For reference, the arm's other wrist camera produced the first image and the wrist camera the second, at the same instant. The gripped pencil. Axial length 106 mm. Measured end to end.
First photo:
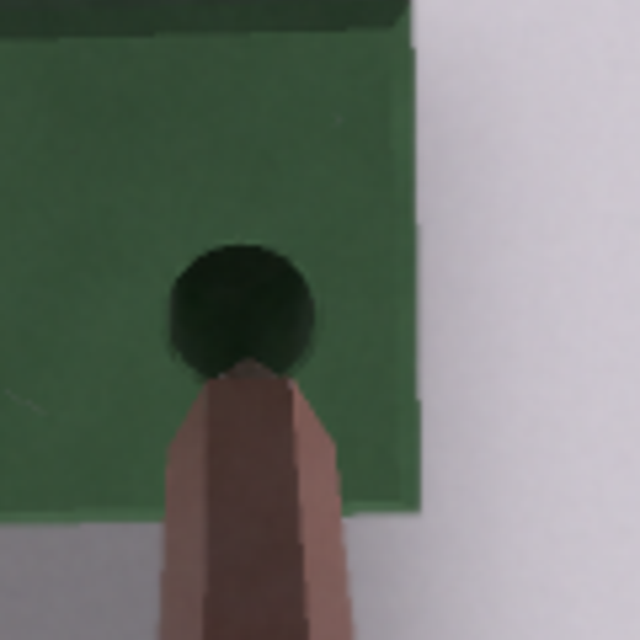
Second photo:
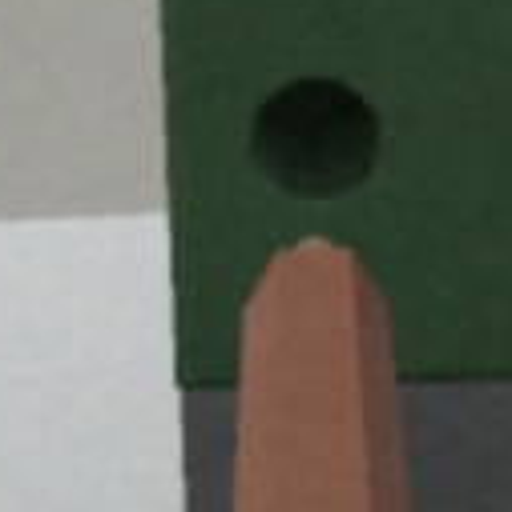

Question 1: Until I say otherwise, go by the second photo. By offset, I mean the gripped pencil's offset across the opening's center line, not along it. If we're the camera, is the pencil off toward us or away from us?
away from us
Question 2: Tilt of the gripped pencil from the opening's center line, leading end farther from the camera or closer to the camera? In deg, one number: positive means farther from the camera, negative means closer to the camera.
0
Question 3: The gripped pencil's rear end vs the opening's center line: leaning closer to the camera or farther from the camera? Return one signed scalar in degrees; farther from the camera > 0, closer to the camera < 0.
0
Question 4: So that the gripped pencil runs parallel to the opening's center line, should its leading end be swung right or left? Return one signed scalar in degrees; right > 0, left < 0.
0
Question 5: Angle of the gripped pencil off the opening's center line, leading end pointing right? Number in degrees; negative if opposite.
0
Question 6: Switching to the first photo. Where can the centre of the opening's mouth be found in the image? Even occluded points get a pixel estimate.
(240, 317)
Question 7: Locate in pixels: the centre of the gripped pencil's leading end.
(248, 363)
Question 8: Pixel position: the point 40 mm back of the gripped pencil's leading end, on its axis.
(255, 593)
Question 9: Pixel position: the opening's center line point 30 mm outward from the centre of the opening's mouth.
(243, 457)
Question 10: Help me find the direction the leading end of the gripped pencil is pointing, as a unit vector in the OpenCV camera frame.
[-0.01, -0.20, 0.98]
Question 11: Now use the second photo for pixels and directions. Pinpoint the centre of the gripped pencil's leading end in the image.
(314, 240)
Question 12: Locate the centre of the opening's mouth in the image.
(317, 141)
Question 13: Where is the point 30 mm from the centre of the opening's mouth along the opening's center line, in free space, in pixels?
(320, 244)
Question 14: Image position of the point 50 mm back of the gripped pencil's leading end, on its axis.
(321, 486)
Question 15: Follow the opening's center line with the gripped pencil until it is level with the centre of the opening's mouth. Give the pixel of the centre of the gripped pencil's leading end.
(312, 173)
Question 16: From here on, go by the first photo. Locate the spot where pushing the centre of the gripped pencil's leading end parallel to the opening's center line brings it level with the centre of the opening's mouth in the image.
(246, 279)
